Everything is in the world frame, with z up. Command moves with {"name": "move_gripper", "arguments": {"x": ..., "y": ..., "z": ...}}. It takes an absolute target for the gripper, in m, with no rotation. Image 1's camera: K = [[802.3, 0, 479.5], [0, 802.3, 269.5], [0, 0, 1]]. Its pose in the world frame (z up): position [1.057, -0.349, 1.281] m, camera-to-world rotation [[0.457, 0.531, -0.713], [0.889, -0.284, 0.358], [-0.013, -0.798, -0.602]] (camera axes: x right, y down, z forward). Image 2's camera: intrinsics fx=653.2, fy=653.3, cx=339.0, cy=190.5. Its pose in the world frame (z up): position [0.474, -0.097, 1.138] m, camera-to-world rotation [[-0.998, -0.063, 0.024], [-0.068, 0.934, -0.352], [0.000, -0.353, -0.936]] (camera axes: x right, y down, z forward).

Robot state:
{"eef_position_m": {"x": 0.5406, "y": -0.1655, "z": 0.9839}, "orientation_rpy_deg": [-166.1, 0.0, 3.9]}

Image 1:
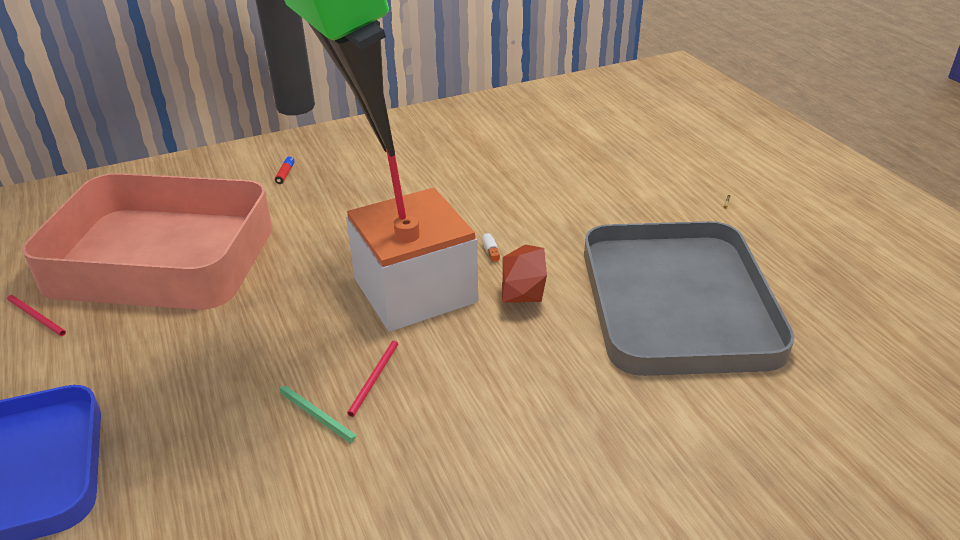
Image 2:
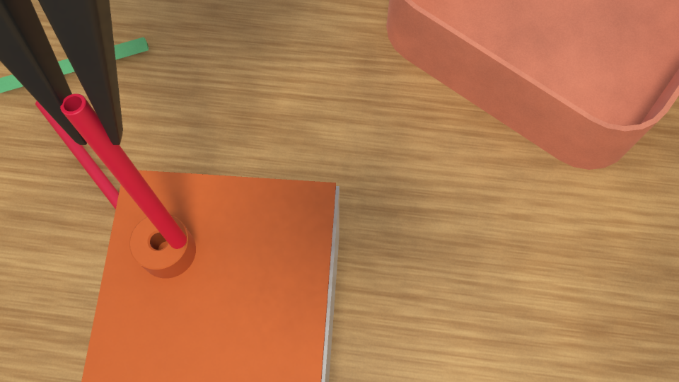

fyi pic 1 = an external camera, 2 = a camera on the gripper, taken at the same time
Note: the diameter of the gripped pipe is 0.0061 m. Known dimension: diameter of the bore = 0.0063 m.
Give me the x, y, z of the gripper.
{"x": 0.5406, "y": -0.1655, "z": 0.9839}
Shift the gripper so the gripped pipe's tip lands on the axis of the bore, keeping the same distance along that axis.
{"name": "move_gripper", "arguments": {"x": 0.5476, "y": -0.1652, "z": 0.9839}}
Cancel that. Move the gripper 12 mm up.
{"name": "move_gripper", "arguments": {"x": 0.5406, "y": -0.1655, "z": 0.9959}}
